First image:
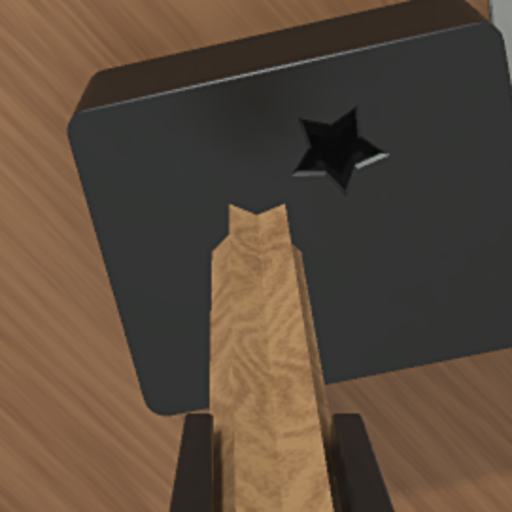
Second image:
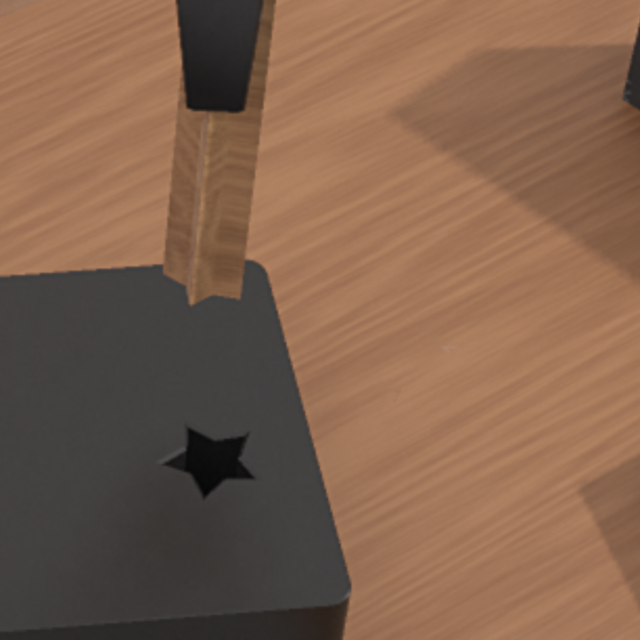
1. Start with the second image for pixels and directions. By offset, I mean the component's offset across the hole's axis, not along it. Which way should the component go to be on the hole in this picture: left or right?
right
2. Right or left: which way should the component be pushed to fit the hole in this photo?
It should be pushed to the right.
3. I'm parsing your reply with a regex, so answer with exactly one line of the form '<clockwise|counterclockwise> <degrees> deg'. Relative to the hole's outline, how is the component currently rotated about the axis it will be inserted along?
clockwise 13 deg
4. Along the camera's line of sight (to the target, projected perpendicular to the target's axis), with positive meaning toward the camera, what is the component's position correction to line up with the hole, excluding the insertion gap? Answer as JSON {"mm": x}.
{"mm": 20.7}
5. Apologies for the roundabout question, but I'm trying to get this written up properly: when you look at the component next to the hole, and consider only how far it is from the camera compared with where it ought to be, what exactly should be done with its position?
Move it closer to the camera
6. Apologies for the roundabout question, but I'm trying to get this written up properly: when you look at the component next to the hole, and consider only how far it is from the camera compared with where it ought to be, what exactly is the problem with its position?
It's too far from the camera
